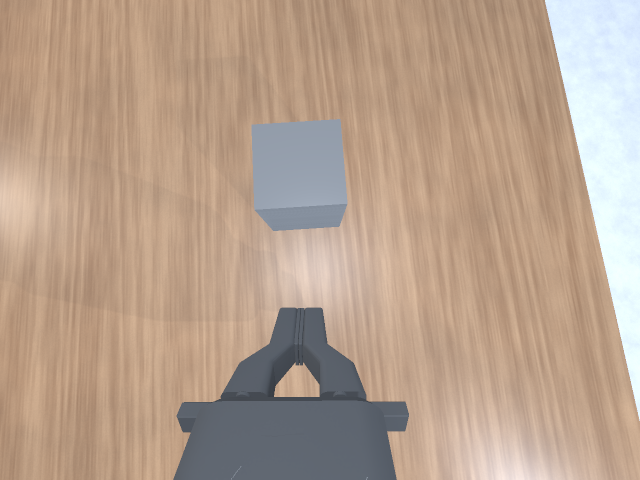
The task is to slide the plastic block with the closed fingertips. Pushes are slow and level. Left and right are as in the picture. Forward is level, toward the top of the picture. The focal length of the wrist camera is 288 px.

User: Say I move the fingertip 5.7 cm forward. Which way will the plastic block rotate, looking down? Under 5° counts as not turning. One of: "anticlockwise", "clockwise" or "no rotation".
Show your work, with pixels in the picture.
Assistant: The push goes from (301, 318) to (303, 216).
In the picture, it goes mostly up.
The center of mass is at (302, 183). Projected to the push's height, it's at (303, 191).
The push's line passes through the center of mass.
Pushing up, through the center of mass, slides it with almost no turn.
Answer: no rotation
